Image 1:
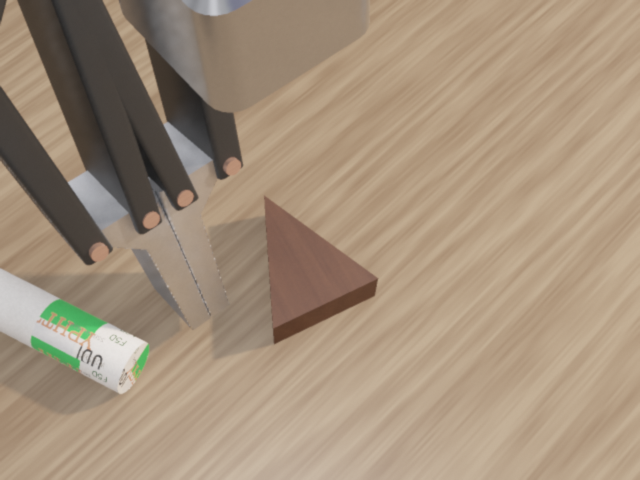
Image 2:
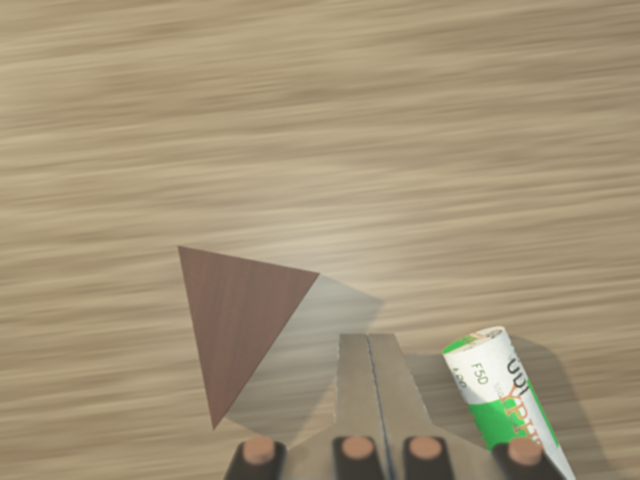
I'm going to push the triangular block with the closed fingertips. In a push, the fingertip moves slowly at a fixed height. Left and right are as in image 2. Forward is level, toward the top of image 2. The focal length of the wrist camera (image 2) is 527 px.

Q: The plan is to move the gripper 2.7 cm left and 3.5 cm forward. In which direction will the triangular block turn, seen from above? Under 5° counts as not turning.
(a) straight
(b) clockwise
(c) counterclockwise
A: c

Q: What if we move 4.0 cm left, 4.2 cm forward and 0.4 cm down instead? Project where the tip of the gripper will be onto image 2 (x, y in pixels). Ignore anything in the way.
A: (209, 209)

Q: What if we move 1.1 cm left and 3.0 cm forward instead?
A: (321, 252)
